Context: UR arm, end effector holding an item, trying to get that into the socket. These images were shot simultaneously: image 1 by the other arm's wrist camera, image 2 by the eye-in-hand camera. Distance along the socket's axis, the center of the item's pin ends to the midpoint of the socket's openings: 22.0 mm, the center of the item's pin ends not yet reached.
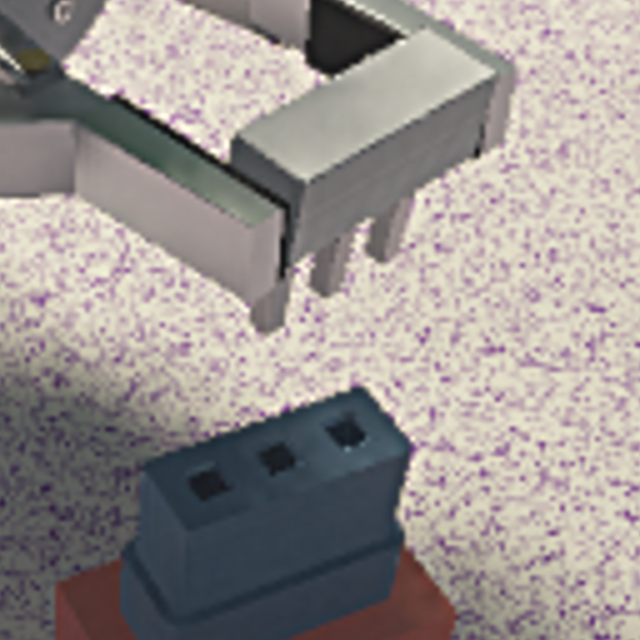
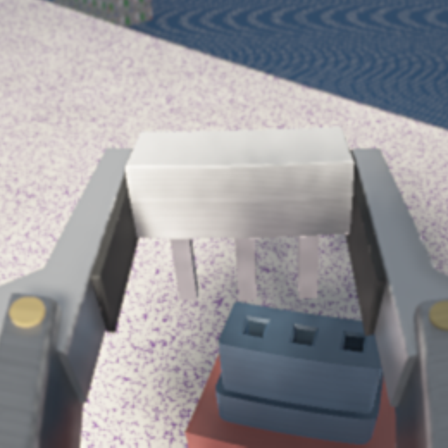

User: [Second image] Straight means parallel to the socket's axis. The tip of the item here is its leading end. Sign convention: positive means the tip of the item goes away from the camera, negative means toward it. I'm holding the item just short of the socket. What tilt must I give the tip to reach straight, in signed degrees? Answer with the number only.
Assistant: 2
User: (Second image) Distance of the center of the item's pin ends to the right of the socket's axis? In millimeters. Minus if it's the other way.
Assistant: -12
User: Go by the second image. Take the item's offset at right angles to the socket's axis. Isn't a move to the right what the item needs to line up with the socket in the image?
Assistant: Yes
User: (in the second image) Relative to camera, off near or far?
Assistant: Near
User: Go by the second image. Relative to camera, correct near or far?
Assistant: Far
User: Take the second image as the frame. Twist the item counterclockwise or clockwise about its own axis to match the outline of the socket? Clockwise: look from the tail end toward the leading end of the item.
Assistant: clockwise
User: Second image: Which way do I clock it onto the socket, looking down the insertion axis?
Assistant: Clockwise
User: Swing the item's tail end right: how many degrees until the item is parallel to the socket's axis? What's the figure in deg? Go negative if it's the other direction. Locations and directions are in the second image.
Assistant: 1
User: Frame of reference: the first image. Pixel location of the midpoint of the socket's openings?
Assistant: (278, 455)
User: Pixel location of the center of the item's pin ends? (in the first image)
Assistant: (324, 288)
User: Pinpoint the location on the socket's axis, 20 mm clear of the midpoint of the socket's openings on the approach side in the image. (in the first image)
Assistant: (293, 362)
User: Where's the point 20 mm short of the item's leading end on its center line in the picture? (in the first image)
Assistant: (348, 185)
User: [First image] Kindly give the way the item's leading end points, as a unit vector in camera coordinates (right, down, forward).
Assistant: [-0.04, 0.69, 0.73]
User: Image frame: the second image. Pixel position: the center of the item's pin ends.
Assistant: (248, 294)
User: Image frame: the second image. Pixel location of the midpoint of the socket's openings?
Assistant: (304, 335)
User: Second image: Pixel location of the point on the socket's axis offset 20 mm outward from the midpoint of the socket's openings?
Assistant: (307, 278)
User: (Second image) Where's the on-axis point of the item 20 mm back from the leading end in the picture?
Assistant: (243, 216)
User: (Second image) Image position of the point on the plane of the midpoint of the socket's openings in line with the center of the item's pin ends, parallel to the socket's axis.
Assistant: (250, 356)
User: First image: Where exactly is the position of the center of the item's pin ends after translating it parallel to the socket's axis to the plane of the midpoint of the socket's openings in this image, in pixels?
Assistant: (306, 392)
